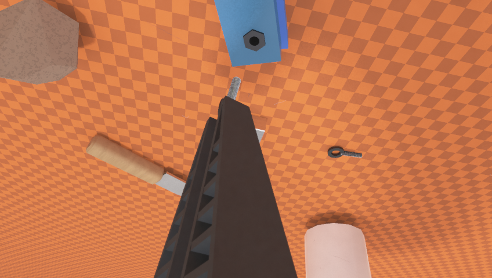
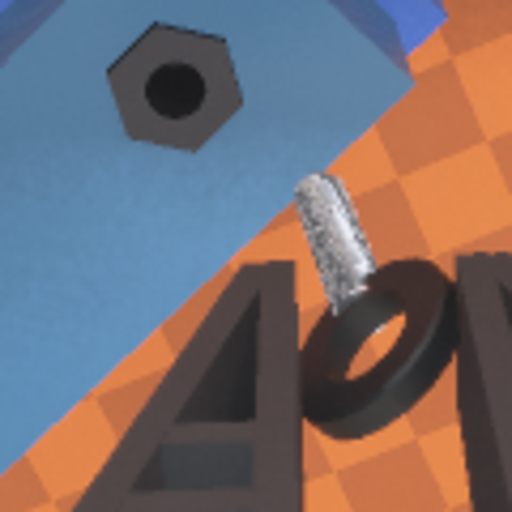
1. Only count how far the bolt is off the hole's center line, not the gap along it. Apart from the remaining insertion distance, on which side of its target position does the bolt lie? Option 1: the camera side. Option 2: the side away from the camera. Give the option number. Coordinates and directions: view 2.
2

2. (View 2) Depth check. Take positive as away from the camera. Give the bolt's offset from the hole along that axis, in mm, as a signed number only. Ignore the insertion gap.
+1.9

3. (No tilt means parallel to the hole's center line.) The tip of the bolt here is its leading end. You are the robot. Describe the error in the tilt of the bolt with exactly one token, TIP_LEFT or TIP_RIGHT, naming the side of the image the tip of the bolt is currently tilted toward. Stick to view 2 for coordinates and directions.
TIP_LEFT

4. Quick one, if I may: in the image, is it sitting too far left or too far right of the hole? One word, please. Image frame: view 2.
right

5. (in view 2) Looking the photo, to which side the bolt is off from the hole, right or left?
Right

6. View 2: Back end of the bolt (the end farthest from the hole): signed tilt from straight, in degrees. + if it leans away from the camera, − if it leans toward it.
4°

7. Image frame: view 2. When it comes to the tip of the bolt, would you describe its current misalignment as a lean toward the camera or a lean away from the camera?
Toward
